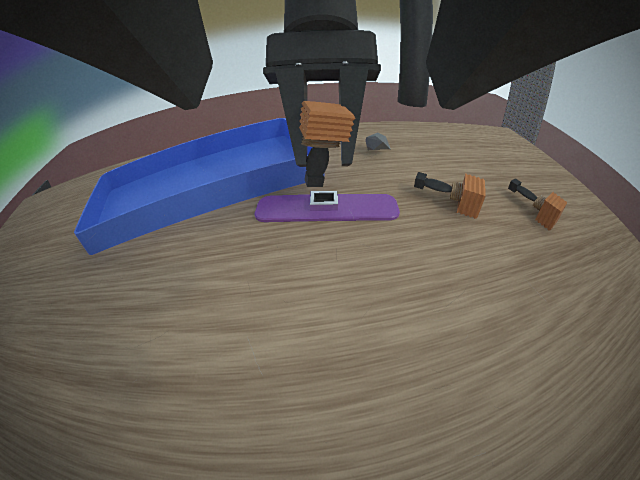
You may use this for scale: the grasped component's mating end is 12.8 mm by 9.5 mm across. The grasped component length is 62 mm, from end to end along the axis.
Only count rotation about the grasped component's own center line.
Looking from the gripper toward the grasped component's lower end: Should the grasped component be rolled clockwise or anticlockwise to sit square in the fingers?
Clockwise
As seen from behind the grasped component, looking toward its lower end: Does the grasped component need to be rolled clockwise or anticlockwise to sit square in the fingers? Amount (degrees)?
Clockwise, 15 deg
